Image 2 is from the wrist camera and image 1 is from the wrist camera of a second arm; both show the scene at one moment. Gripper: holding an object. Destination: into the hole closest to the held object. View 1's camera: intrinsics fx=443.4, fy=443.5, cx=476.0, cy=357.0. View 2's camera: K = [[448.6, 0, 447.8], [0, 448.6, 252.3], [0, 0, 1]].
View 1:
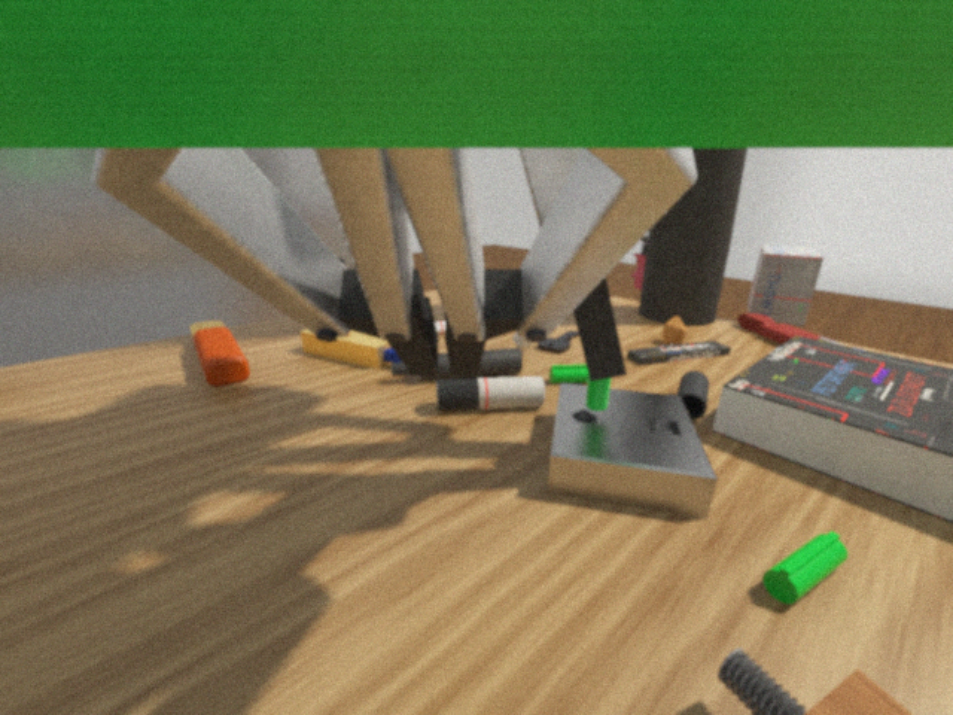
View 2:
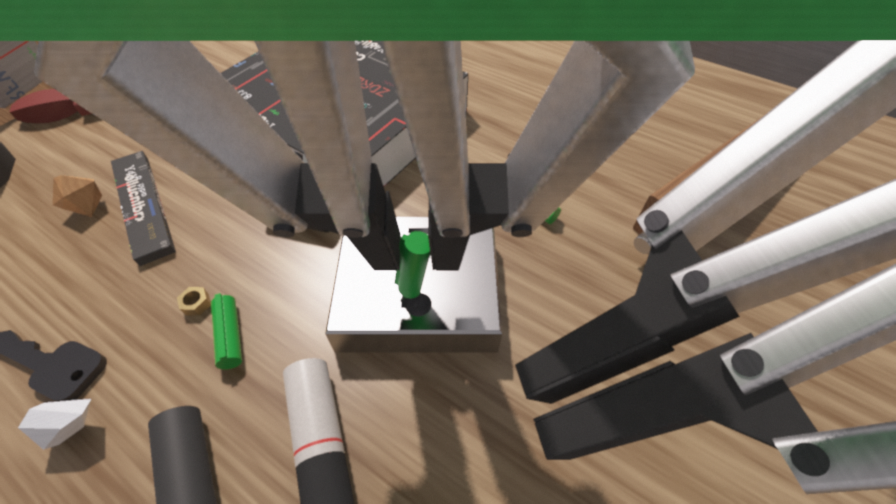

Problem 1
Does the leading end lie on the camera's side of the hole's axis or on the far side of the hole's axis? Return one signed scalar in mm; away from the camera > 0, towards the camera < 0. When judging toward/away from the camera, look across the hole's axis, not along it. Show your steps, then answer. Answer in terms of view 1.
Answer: View 1: leading end at (596, 404), hole at (584, 417)
View 2: leading end at (409, 287), hole at (418, 304)
Let g be the gap along the axis, d the offset away from view 1's camera, and s the offset to the right in view 1
s ≈ 3.8 mm
In view 1 it looks 5.3 mm out along the axis: 0.88 g + 0.47 d - 0.01 s = 5.3
In view 2 it looks -2.3 mm across the axis (right is positive): -0.98 d + 0.19 s = -2.3
Solving: g = 4.4 mm, d = 3.1 mm
So: +3.1

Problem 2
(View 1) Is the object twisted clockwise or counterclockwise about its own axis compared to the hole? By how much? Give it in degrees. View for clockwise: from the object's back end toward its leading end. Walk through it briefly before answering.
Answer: Across its leading end, its midline runs from (586, 401) to (606, 407)
Matched to the hole, that would run from (585, 403) to (607, 405)
So it's rolled about 21° clockwise
So: 21 degrees clockwise

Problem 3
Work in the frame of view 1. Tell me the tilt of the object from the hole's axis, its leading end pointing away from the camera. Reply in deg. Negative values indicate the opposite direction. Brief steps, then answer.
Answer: Leading end at (596, 404)
10 mm back along its center line: (598, 383)
If it were straight, that would be at (599, 380)
The difference has a component of 1.8 px towards the camera
At about 1.05 px/mm, that's 1.8 / 1.05 = 1.7 mm
Its back end leans asin(1.7 / 10) = 10° that way, so its leading end points away from the camera
So: +10

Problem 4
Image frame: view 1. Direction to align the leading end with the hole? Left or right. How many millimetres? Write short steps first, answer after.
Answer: Leading end at (596, 404), hole at (584, 417)
Gap along the axis ≈ 4.4 mm
Pushed straight in, it lands at (595, 414)
Its miss has a component of 10.2 px right
Scale that way ≈ 2.68 px/mm
Offset = 10.2 / 2.68 = 3.8 mm
So: 3.8 mm left

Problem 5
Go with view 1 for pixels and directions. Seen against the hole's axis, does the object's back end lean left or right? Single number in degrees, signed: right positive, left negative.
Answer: 0

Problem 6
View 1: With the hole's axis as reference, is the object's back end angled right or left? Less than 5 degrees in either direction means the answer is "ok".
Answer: ok
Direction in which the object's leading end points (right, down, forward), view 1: [0.04, 0.86, 0.51]
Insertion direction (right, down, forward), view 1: [-0.01, 0.93, 0.36]
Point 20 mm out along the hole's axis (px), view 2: (414, 271)
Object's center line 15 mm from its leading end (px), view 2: (414, 263)
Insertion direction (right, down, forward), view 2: [0.00, 0.59, 0.81]
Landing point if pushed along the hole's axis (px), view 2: (410, 294)
